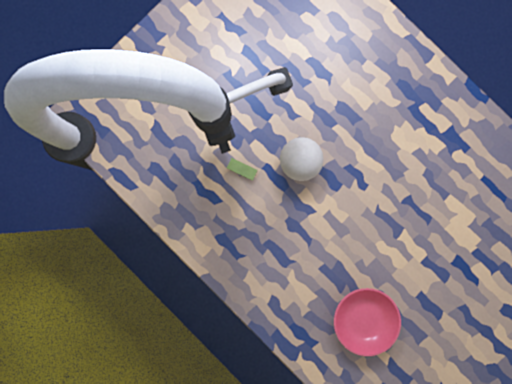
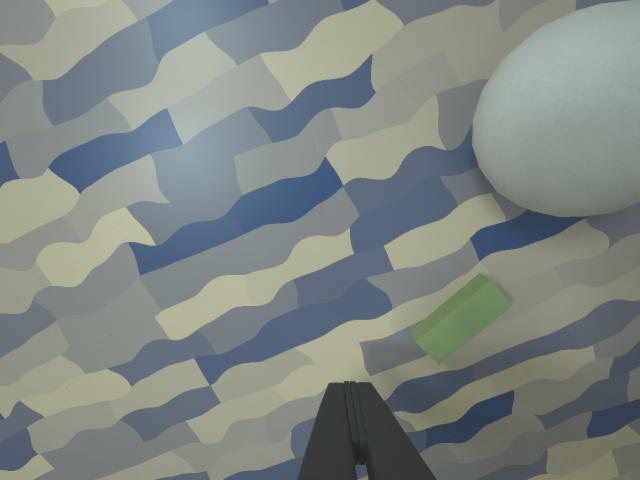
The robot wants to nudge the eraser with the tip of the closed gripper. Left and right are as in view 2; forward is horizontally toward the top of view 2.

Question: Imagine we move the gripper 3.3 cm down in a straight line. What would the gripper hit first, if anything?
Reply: Nothing
